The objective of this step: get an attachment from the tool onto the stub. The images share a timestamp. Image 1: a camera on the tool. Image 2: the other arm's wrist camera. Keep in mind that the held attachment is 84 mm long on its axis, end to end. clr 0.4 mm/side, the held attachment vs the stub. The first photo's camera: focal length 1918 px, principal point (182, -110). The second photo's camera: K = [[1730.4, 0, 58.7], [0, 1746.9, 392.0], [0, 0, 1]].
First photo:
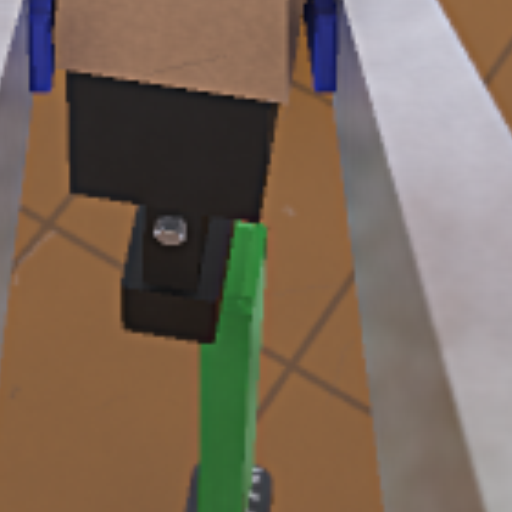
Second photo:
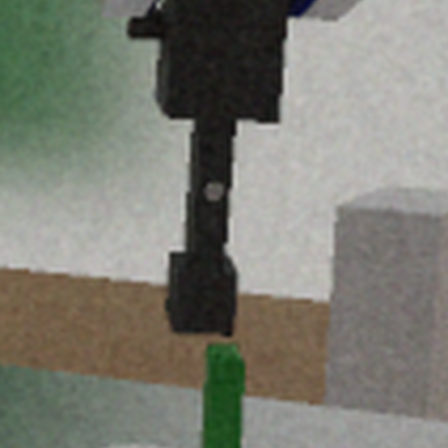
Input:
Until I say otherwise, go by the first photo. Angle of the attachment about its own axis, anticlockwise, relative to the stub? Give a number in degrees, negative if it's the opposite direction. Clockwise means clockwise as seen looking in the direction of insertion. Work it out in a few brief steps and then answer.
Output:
Across its lower end, its midline runs from (134, 264) to (226, 279)
Matched to the stub, that would run from (134, 264) to (225, 280)
So it's rolled about 1° anticlockwise
Answer: 1

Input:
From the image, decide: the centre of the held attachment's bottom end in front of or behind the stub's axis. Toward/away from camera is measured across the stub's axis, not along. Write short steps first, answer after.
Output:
The first photo: lower end at (180, 272), stub at (235, 259)
The second photo: lower end at (198, 323), stub at (225, 349)
Let g be the gap along the axis, d the offset away from the first photo's camera, and s the offset to the right in the first photo
s ≈ -5.8 mm
In the first photo it looks -1.5 mm out along the axis: 0.52 g + 0.85 d + 0.02 s = -1.5
In the second photo it looks 3.9 mm out along the axis: 0.98 g + 0.21 d + 0.05 s = 3.9
Solving: g = 5.3 mm, d = -4.9 mm
Answer: In front

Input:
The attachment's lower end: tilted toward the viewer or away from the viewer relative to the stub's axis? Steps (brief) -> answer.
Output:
If it were straight, the attachment would be seen about 31° from end-on
It's seen about 28° from end-on
Its rear end leans 31 - 28 = 3° toward the viewer, so its lower end points away from the viewer
Answer: Away

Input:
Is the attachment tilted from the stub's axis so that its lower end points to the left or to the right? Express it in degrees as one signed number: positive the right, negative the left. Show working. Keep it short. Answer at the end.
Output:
Lower end at (180, 272)
30 mm back along its center line: (186, 113)
If it were straight, that would be at (179, 100)
The difference has a component of 6.9 px to the right
At about 10.93 px/mm, that's 6.9 / 10.93 = 0.6 mm
Its rear end leans asin(0.6 / 30) = 1° that way, so its lower end points to the left
Answer: -1

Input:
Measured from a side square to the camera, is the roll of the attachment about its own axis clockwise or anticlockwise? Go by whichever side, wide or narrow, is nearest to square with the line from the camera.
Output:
Clockwise

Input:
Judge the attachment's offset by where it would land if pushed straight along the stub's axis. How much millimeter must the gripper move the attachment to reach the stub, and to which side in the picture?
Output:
5.8 mm to the right

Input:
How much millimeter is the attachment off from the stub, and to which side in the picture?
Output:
5.8 mm to the left
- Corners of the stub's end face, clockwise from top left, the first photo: (220, 213), (266, 221), (250, 306), (203, 299)
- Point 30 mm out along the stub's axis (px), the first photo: (241, 92)
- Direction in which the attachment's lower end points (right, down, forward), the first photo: [-0.02, 0.64, 0.77]
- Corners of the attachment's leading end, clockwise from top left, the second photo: (164, 309), (224, 312), (234, 337), (171, 334)
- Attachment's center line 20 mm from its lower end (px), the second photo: (208, 195)
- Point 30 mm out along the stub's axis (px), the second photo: (234, 159)
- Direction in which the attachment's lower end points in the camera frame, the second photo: [-0.05, 0.96, 0.28]
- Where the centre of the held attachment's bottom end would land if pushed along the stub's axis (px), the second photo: (197, 356)
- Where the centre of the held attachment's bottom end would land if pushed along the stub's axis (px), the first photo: (180, 298)
